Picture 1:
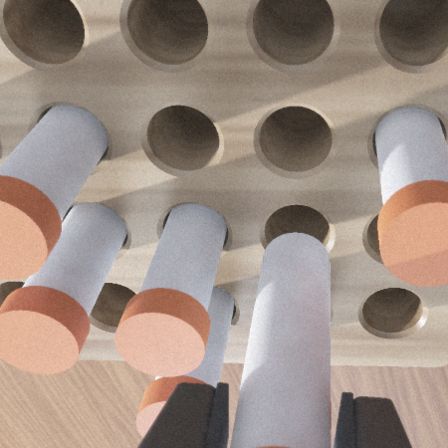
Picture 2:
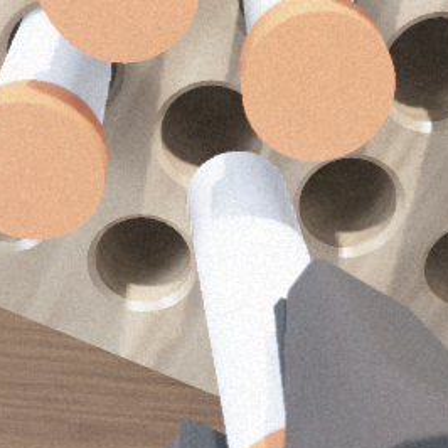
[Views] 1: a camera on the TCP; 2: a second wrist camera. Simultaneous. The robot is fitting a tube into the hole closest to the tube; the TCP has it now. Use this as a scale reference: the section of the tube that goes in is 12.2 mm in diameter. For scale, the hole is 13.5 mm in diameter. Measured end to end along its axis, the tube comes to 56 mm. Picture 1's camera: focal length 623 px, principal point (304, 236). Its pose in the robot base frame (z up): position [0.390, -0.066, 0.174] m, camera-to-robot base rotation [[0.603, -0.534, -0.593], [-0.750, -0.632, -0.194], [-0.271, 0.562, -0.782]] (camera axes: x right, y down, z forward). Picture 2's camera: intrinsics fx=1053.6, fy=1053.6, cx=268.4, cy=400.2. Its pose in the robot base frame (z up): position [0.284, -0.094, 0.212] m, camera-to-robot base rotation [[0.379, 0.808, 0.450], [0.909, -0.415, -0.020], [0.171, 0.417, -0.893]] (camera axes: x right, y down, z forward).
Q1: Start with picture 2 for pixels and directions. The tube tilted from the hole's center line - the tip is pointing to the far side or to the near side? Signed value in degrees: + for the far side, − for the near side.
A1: -3

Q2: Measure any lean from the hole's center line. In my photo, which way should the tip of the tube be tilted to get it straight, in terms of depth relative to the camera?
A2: Away from the camera

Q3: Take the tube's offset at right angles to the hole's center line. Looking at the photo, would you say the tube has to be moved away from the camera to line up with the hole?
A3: No

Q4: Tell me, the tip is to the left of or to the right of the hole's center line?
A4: right

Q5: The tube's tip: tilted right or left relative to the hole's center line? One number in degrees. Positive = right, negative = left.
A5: -5

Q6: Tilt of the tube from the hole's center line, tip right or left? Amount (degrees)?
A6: 5° left
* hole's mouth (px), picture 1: (297, 235)
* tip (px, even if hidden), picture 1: (296, 259)
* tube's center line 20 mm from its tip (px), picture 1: (290, 326)
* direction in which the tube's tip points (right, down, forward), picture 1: [0.03, -0.49, 0.87]
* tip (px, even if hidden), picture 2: (235, 193)
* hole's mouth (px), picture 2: (212, 138)
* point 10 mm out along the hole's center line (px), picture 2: (213, 172)
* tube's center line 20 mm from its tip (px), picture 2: (258, 285)
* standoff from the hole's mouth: 1.20 cm
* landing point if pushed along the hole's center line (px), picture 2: (232, 152)
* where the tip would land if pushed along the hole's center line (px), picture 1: (299, 222)

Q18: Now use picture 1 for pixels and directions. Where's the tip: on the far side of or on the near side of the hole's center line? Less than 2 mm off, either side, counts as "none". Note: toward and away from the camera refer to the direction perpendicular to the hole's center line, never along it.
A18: near side
